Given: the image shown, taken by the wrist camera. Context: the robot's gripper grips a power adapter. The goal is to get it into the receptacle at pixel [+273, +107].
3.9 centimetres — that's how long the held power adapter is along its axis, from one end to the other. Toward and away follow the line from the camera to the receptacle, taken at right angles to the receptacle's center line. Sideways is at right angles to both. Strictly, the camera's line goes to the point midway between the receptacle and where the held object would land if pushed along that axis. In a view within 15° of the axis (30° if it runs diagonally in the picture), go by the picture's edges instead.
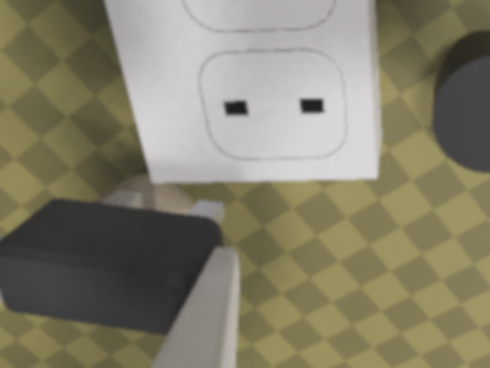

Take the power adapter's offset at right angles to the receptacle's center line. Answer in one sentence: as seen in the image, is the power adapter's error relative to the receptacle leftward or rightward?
Its error is leftward.
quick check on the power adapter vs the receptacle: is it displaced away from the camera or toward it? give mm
away from the camera, 23.2 mm
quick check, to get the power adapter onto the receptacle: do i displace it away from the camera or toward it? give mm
toward the camera, 23.2 mm
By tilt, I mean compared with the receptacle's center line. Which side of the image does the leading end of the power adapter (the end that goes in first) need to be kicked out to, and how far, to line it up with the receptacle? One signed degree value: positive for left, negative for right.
6°
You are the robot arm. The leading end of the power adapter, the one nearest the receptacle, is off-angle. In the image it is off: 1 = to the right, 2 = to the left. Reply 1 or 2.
1
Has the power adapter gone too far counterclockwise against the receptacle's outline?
No
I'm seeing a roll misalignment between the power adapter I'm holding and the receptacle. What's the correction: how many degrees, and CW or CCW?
5° CCW
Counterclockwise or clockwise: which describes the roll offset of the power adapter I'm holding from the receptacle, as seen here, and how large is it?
Clockwise, 5°.
